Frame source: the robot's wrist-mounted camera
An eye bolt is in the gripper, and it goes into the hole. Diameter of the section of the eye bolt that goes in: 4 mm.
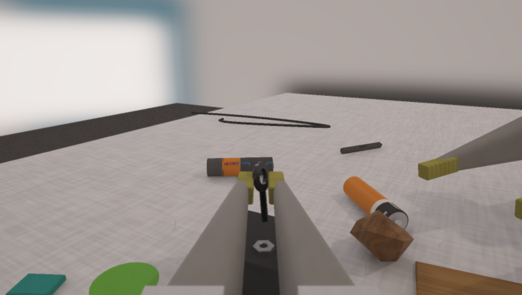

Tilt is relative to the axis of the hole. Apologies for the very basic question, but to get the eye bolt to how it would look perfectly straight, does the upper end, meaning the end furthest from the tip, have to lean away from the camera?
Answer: No
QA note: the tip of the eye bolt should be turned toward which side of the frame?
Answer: Left
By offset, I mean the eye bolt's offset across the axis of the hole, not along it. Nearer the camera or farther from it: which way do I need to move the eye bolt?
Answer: Nearer the camera.
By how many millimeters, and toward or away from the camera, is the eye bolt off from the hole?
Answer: 5 mm away from the camera.
